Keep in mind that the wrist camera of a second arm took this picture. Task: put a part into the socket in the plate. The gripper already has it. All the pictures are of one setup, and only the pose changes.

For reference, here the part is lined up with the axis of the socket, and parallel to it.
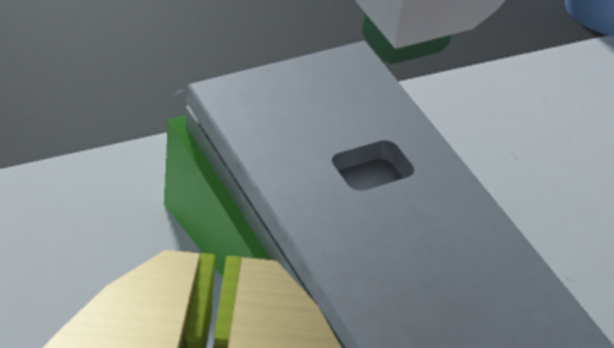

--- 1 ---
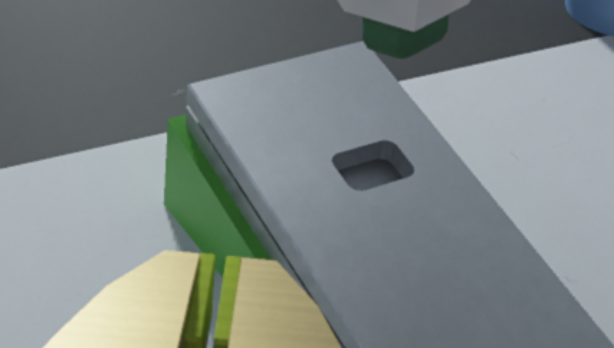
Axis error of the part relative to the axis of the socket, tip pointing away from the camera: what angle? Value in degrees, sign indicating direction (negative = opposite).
-13
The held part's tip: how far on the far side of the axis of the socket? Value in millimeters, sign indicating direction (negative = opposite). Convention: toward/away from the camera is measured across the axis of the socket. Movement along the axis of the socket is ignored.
-0.4
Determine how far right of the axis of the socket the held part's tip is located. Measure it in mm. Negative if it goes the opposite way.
0.1
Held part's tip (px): (404,42)
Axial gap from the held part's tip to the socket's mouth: 26.5 mm

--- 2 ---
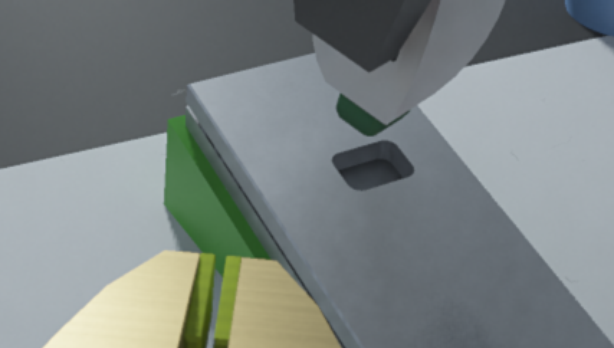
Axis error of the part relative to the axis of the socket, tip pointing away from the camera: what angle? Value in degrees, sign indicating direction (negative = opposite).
-4
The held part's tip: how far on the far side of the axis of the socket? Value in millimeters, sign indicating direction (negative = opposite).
2.8
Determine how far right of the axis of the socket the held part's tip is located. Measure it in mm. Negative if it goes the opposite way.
-2.4
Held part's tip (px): (371,114)
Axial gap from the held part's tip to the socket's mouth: 8.6 mm
